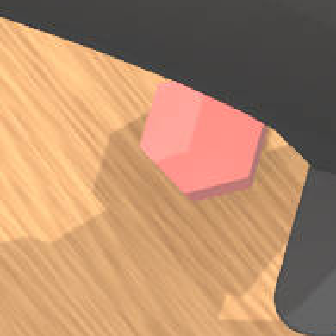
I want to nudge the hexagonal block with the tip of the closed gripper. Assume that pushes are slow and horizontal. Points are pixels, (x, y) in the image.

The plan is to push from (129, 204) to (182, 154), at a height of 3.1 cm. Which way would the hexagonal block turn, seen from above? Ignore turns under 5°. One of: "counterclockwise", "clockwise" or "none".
none
